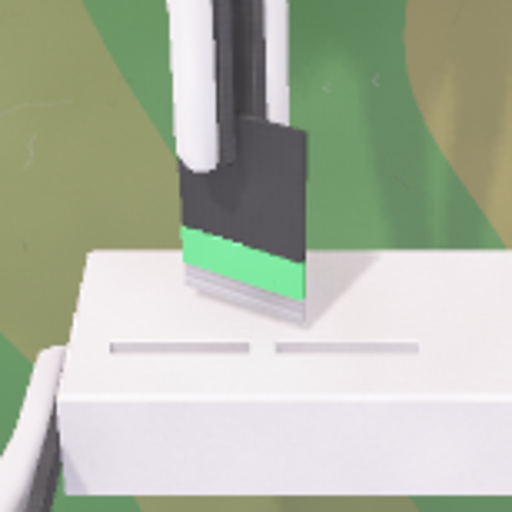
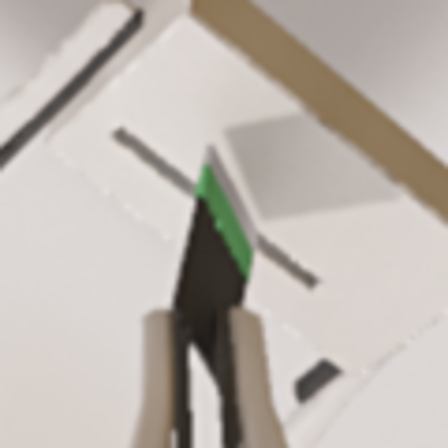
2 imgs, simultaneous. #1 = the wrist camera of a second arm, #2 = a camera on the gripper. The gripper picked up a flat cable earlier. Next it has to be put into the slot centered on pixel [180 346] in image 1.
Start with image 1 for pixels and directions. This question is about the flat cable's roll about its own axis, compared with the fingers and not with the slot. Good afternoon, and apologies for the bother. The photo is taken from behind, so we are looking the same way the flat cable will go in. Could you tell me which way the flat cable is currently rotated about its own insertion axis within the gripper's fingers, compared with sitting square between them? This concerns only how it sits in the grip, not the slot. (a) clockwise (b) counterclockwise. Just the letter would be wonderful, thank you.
b
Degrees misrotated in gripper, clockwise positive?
-24°
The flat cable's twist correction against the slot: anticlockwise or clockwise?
The twist correction is anticlockwise.
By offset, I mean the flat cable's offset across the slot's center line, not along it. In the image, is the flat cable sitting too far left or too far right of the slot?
Right
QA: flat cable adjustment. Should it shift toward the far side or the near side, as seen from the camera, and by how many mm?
Near side, 5 mm
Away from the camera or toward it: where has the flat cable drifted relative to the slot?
Away from it
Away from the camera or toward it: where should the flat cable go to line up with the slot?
Toward it
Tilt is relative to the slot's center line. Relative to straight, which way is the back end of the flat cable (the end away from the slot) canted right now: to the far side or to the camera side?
Camera side
